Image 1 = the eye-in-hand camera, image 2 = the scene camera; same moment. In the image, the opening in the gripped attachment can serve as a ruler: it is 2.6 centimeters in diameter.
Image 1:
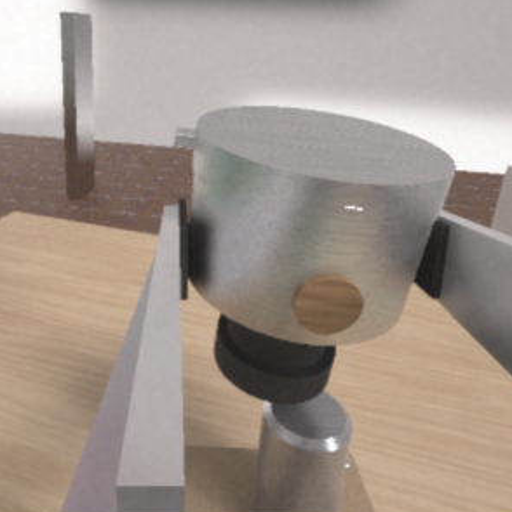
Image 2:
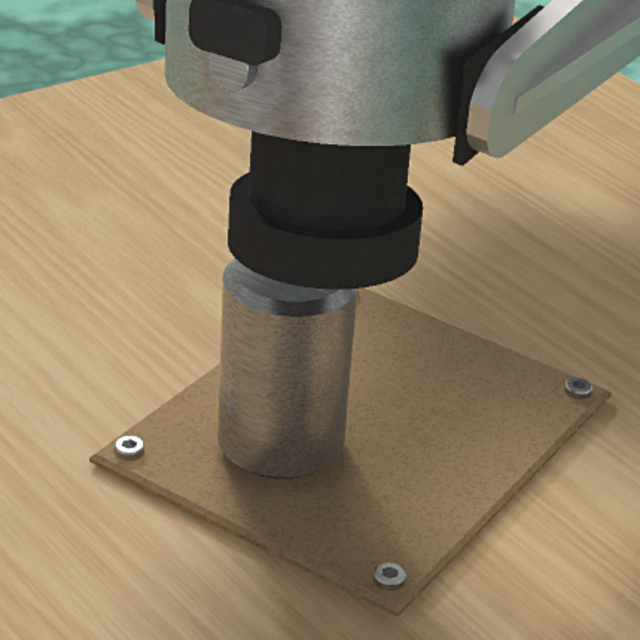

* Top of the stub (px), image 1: (307, 409)
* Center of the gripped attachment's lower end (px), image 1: (270, 358)
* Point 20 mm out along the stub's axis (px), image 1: (316, 351)
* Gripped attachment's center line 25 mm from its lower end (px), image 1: (285, 287)
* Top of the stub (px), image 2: (291, 270)
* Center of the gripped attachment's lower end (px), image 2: (323, 247)
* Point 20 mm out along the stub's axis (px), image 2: (296, 175)
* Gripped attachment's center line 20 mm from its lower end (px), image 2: (331, 141)
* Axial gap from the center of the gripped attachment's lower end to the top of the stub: 0.0121 m
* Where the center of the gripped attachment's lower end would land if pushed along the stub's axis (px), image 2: (319, 305)
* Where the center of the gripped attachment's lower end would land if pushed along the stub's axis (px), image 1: (266, 392)
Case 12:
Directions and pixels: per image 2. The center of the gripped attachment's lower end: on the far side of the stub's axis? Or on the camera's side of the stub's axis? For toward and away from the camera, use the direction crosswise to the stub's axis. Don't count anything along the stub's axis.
Camera's side
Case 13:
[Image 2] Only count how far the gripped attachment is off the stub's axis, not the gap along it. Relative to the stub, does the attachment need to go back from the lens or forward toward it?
Back from the lens, 11.3 mm.
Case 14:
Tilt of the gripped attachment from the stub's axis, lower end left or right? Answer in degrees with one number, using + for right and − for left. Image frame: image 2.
0
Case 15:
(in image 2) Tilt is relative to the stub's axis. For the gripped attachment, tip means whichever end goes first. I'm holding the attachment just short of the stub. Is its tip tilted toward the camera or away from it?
Toward the camera.
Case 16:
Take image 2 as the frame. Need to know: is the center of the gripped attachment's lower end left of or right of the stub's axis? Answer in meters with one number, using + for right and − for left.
0.0055
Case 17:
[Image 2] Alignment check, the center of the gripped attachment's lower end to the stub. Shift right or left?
Left
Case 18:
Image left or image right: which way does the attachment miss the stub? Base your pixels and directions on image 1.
Image left
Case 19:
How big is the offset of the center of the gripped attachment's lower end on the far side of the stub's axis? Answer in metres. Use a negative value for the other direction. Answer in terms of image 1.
0.0031
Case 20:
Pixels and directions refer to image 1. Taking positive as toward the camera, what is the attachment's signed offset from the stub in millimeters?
-3.1 mm
